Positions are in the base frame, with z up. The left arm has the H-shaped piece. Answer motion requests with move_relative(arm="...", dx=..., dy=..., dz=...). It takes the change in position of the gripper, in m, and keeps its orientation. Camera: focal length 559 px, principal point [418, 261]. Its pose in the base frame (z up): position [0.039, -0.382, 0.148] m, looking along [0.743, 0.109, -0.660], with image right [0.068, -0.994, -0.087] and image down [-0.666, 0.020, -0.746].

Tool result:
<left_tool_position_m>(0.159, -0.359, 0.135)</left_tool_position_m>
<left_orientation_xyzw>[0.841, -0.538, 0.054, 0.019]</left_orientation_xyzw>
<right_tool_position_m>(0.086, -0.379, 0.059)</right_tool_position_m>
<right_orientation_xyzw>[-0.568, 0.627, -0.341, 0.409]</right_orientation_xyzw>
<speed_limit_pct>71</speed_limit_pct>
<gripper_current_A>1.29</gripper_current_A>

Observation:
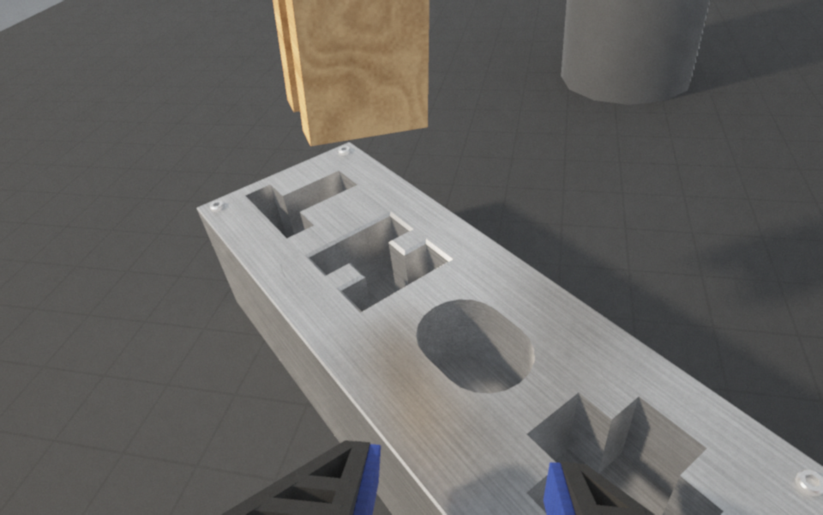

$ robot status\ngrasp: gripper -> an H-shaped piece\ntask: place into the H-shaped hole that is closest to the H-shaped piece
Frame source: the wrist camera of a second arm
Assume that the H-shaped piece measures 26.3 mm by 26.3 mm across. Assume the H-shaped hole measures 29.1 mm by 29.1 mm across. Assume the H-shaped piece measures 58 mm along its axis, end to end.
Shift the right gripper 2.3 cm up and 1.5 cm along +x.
move_relative(arm="right", dx=0.015, dy=0.000, dz=0.023)
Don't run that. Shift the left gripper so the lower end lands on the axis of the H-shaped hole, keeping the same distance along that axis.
move_relative(arm="left", dx=-0.001, dy=0.001, dz=0.000)
